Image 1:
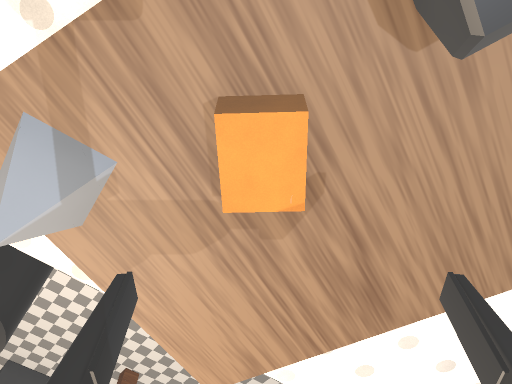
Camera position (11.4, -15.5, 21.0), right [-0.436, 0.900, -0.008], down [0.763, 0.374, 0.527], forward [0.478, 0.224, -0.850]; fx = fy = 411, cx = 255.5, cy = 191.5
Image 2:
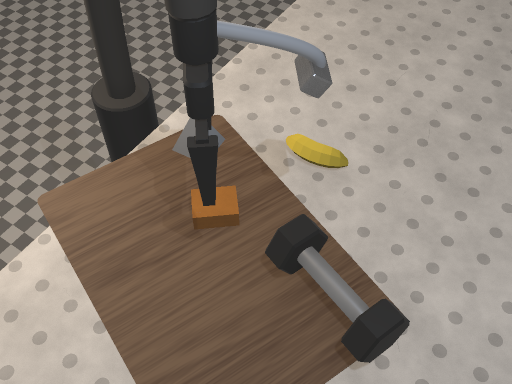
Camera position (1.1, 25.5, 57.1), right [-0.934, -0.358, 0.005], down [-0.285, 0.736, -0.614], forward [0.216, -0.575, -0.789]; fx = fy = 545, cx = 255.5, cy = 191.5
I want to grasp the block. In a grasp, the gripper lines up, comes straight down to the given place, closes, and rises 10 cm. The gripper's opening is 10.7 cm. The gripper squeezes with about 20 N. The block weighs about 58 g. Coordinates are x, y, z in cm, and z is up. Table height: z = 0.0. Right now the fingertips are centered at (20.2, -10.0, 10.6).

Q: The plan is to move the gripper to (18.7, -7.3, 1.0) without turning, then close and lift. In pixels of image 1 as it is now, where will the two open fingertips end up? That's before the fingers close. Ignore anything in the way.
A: (237, 155) and (434, 155)

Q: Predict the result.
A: A finger hits the block on the way in.
